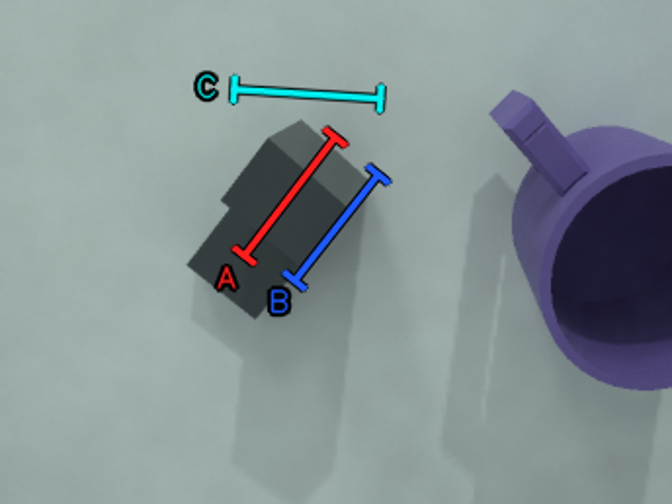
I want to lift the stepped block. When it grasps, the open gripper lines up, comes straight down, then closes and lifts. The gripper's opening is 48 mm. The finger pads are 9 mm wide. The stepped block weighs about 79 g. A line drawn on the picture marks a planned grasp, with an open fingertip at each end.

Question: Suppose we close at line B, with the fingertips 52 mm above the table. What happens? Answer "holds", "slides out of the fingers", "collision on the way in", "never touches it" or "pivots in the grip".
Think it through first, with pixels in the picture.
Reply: Open fingertips: (294, 280) and (378, 174)
Way in: clear.
The fingers overlap it by 21 mm from their tips.
Width at the pads: 25 mm
Once gripped, the pads press on it head-on.
Weight: about 79 g
Center of mass: (289, 206), 19 mm horizontally from the middle of where it's gripped
The pads can hold that.
Answer: holds
